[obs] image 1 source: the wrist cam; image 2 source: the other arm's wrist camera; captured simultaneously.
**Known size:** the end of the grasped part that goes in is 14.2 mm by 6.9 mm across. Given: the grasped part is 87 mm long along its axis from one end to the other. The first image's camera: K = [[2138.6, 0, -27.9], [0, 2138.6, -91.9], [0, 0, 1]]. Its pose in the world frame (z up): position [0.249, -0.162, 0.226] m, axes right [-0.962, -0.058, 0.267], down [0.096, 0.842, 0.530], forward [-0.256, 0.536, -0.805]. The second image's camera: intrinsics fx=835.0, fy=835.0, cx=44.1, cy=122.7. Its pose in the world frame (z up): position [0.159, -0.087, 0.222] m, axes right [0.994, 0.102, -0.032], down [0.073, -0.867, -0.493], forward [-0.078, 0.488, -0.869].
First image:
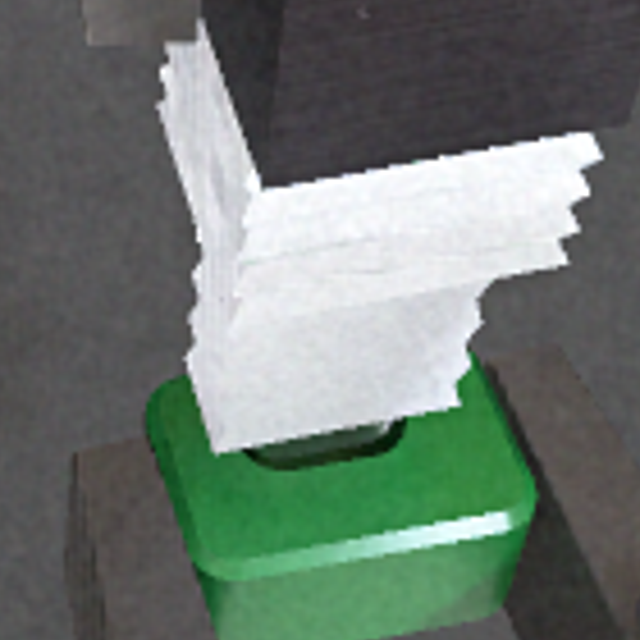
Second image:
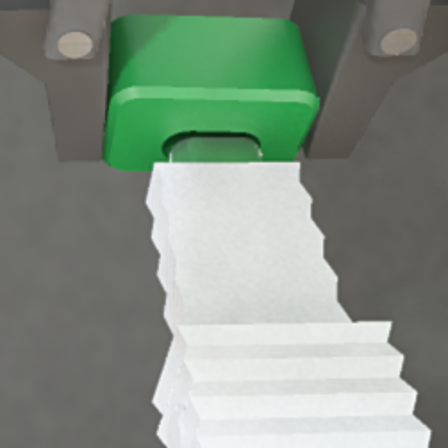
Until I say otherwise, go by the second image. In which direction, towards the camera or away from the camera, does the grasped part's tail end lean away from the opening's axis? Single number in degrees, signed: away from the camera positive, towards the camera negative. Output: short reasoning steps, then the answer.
If it were straight, the grasped part would be seen about 54° from end-on
It's seen about 51° from end-on
Its tail end leans 54 - 51 = 3° towards the camera, so its leading end points away from the camera
So: -3

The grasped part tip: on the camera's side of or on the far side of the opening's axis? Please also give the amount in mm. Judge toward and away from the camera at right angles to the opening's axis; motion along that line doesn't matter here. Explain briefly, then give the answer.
The second image: leading end at [213, 151], opening at [210, 147]
The first image: leading end at [314, 418], opening at [320, 424]
Let g be the gap along the axis, d the offset away from the second image's camera, and s the offset to the right in the second image
s ≈ 0.3 mm
In the second image it looks 0.7 mm out along the axis: 0.81 g + 0.59 d = 0.7
In the first image it looks -0.6 mm across the axis (right is positive): -0.69 d - 0.73 s = -0.6
Solving: g = 0.5 mm, d = 0.6 mm
So: 0.6 mm to the far side

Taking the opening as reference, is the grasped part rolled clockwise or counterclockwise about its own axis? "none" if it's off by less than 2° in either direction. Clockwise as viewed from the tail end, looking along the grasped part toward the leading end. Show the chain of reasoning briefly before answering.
Across its leading end, its midline runs from [171, 151] to [255, 151]
Matched to the opening, that would run from [171, 151] to [255, 151]
So it's rolled about 0°
So: none

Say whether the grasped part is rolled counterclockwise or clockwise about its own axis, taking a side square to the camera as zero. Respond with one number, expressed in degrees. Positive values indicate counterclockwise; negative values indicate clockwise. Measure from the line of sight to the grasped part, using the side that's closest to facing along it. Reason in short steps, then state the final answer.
Across its leading end, its midline runs from [171, 151] to [255, 151]
Square to the camera, that would run from [171, 160] to [256, 141]
So it's rolled about 20° clockwise
So: -20

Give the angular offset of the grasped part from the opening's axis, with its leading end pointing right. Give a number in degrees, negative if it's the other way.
-3

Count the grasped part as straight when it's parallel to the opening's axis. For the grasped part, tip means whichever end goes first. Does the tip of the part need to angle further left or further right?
Further right
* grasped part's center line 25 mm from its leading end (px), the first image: [342, 260]
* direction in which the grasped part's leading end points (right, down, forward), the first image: [0.03, 0.68, 0.73]
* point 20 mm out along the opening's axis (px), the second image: [229, 260]
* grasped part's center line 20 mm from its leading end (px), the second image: [239, 260]
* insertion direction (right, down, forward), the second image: [0.00, -0.78, 0.62]
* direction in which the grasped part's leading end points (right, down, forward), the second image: [-0.04, -0.74, 0.68]
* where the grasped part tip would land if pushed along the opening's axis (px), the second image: [213, 148]
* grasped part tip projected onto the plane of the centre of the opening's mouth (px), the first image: [313, 421]
